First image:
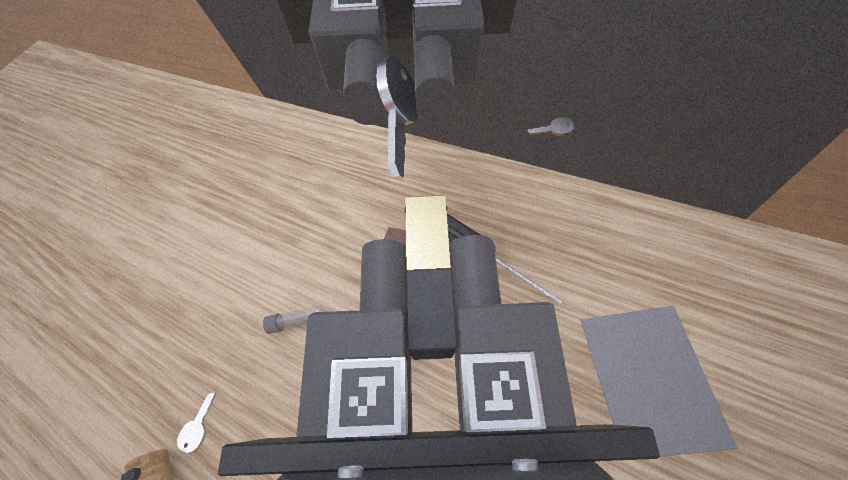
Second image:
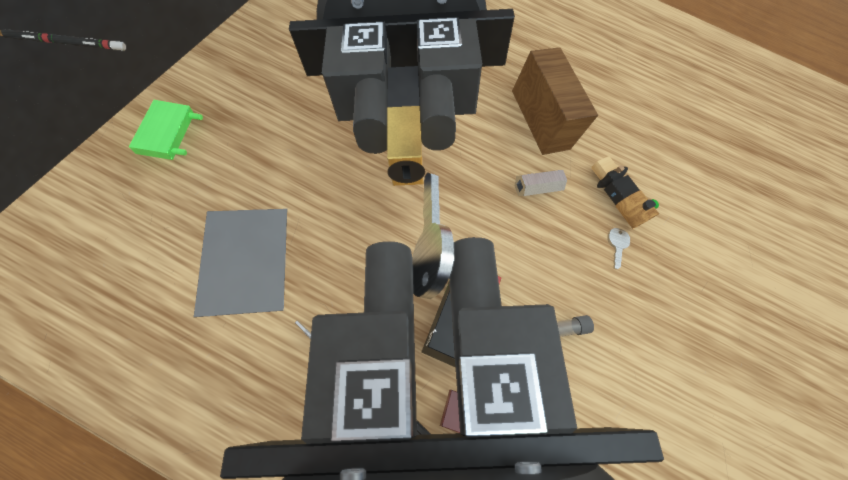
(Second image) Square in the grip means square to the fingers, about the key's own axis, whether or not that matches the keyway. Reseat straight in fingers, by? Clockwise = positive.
-27.4°
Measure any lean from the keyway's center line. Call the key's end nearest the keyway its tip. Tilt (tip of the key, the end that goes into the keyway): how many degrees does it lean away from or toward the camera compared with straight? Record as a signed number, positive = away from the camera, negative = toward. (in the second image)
6.7°
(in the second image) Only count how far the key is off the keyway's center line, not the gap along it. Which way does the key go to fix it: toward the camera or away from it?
Away from the camera, 8.1 mm.
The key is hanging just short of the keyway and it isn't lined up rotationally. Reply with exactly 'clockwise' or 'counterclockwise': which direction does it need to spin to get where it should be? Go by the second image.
counterclockwise
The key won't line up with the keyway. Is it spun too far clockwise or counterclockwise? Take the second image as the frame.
It's spun 27.3° too far clockwise.
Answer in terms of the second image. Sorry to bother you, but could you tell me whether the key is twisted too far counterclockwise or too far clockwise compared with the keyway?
Clockwise
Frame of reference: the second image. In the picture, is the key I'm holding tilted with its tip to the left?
No
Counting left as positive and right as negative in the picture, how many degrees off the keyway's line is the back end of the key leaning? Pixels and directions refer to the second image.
1.8°
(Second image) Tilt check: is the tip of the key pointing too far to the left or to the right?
right
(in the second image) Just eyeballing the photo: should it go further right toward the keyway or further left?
It should go further left.
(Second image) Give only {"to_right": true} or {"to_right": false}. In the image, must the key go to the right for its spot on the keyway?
{"to_right": false}
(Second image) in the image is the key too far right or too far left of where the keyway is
too far right
